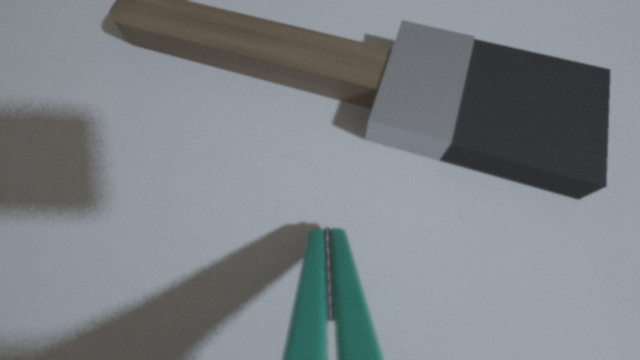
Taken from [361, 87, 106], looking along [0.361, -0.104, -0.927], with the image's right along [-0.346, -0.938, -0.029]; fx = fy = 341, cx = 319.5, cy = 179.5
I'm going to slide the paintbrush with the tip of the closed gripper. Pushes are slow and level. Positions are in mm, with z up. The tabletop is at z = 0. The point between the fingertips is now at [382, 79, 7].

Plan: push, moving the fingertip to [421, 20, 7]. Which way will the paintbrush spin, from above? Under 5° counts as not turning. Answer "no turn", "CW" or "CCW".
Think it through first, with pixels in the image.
The push goes from [327, 234] to [446, 75].
In the image, it goes mostly up.
The center of mass is at [380, 79].
The push's line passes right of the center of mass.
Pushing up, right of the center of mass, turns it counterclockwise.
Answer: CCW
